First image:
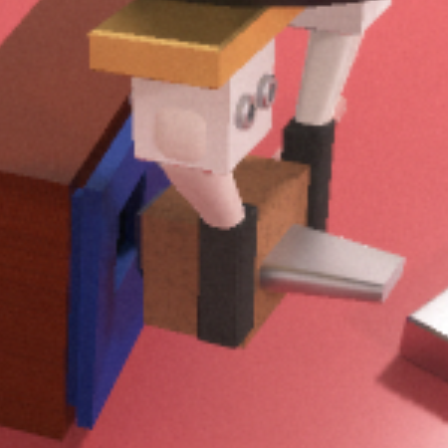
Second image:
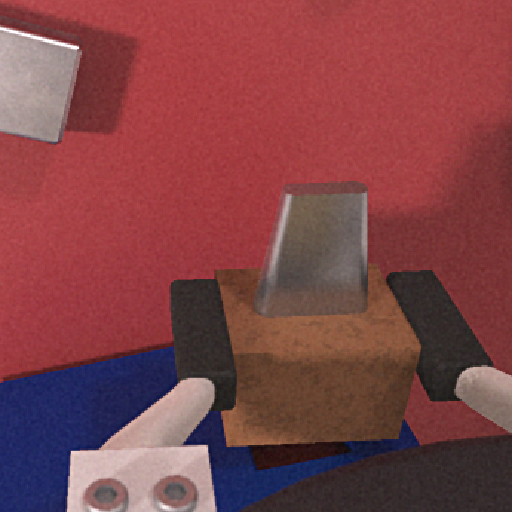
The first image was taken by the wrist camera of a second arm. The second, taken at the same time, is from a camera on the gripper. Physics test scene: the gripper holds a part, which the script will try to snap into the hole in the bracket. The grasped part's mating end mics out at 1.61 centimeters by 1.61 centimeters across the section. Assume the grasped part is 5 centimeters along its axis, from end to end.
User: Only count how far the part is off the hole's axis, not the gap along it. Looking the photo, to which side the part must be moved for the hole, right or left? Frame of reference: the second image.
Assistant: Left
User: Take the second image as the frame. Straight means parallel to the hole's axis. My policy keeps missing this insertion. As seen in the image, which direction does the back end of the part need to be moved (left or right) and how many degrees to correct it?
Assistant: Left, 10 degrees
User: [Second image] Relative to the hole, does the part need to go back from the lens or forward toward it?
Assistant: Back from the lens, 2 mm.
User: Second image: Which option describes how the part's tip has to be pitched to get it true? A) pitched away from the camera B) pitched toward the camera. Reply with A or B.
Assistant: B
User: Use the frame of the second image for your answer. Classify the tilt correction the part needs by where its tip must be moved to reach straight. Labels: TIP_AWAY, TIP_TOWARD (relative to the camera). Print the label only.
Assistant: TIP_TOWARD
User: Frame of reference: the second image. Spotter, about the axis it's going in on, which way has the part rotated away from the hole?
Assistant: Clockwise
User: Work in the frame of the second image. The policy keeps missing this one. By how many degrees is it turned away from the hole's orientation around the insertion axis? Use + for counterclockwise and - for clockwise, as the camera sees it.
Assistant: -3°
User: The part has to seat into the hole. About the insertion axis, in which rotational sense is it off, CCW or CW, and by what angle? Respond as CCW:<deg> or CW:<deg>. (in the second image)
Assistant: CW:3
